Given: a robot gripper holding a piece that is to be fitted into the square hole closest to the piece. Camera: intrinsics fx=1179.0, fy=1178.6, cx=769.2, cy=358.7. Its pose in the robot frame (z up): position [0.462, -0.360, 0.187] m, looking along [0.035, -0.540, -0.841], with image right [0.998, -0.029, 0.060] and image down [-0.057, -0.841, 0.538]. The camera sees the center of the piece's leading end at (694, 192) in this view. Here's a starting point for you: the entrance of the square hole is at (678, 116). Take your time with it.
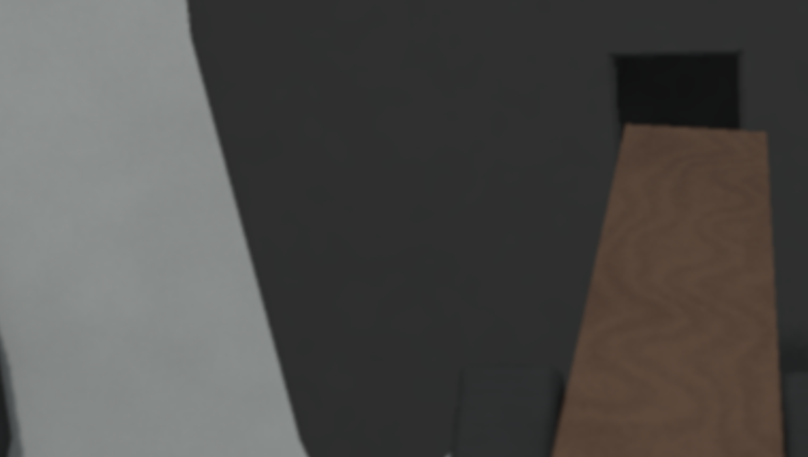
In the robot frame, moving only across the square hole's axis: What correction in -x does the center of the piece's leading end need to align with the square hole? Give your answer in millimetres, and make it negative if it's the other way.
2.0
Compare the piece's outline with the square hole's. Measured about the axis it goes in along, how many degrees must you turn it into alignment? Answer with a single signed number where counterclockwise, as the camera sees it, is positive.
+4 degrees
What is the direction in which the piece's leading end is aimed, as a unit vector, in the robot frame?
[0.04, 0.00, -1.00]
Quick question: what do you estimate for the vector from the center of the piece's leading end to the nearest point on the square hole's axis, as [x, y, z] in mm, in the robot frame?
[-2.0, -0.9, 0.0]
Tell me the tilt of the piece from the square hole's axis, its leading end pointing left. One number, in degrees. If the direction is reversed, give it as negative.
-2
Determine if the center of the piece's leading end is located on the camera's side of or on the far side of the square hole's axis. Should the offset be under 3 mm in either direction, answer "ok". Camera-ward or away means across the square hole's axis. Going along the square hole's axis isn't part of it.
ok
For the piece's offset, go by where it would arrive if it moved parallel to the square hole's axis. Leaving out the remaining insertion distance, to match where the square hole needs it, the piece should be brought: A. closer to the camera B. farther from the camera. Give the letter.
B
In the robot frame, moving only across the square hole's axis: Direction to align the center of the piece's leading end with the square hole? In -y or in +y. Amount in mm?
-y, 0.9 mm
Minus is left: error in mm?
2.0 mm
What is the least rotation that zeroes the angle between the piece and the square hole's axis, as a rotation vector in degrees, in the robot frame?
[0, 2, 0]
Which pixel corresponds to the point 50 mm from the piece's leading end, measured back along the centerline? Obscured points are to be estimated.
(675, 438)
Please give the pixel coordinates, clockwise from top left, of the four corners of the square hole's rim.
(612, 58), (738, 55), (740, 171), (621, 175)
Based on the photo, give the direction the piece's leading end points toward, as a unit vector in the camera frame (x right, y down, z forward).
[-0.02, -0.54, 0.84]
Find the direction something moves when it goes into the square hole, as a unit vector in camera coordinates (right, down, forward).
[-0.06, -0.54, 0.84]
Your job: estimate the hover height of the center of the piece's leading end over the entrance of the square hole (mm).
27.9 mm
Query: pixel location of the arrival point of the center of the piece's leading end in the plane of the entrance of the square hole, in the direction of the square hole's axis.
(692, 109)
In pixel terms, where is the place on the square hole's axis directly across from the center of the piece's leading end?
(677, 200)
